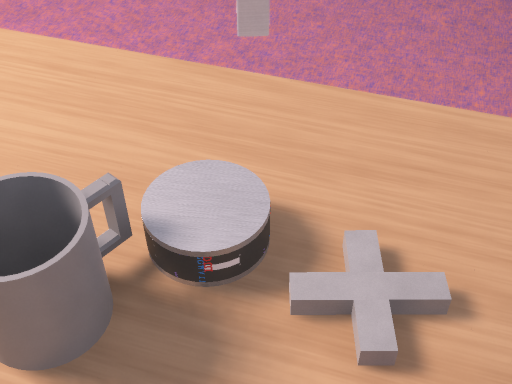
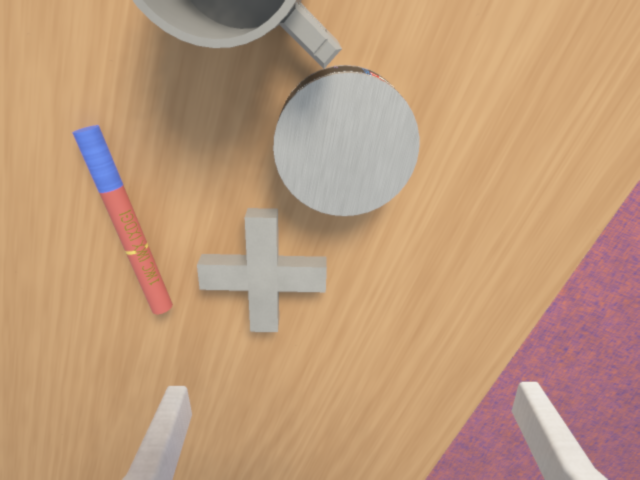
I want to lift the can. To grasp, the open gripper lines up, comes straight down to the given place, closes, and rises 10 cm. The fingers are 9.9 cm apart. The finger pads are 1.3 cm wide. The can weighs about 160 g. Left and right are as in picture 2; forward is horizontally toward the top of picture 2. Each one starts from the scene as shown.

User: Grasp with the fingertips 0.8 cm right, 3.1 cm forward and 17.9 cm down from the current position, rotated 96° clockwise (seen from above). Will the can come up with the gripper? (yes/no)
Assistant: yes

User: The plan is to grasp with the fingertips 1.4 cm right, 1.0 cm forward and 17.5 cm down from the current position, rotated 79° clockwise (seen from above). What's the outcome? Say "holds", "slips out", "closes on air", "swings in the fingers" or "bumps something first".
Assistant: bumps something first

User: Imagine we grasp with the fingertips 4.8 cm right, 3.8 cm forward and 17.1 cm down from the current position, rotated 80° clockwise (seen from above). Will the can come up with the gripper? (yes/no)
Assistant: no

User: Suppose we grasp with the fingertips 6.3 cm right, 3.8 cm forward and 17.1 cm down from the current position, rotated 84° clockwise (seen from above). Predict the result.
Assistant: The fingers miss it, and close on air.

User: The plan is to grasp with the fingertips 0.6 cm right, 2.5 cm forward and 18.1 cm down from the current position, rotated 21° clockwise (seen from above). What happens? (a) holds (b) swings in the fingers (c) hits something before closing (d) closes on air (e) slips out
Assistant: a
